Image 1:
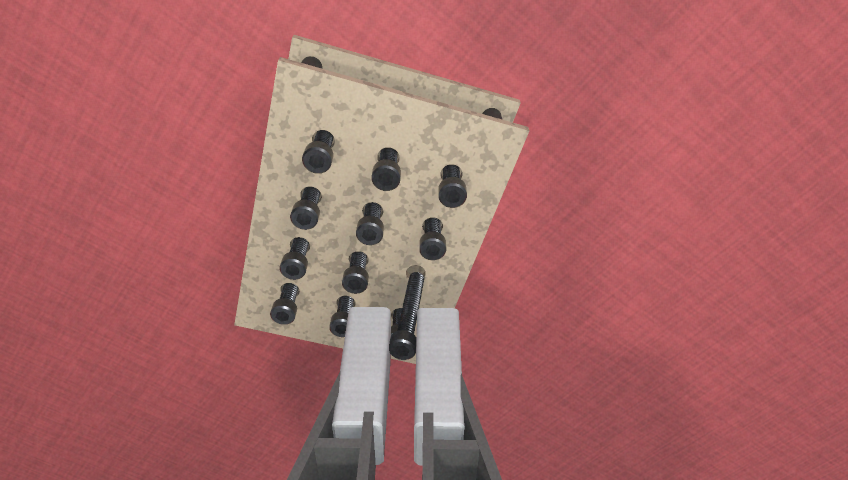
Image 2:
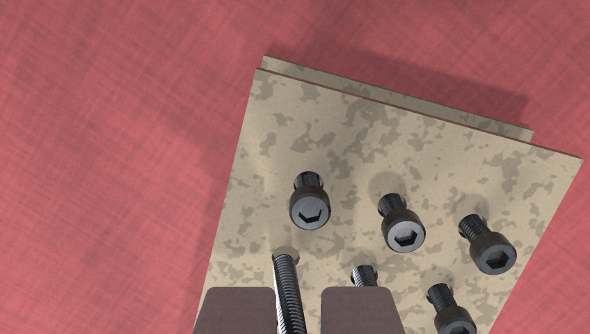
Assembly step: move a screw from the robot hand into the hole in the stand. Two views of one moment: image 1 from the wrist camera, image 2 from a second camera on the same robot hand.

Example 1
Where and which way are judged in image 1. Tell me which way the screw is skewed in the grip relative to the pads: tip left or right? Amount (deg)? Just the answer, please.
right, 6°
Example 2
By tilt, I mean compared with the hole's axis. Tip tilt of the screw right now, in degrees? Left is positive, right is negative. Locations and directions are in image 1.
-6°
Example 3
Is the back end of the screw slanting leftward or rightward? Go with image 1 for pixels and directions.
It slants leftward.
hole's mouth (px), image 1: [415, 273]
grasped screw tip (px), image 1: [416, 277]
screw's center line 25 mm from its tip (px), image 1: [402, 348]
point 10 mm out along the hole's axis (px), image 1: [414, 298]
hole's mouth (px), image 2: [285, 257]
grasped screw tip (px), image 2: [283, 262]
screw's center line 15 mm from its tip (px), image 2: [291, 322]
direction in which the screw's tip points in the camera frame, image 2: [-0.10, -0.35, 0.93]
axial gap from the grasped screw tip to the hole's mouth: 1.8 mm
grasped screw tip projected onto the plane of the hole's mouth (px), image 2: [284, 257]
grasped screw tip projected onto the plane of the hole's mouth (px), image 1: [416, 273]
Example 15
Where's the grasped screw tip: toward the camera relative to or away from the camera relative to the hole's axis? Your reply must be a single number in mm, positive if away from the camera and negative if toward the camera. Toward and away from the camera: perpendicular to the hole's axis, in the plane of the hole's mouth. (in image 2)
-0.1
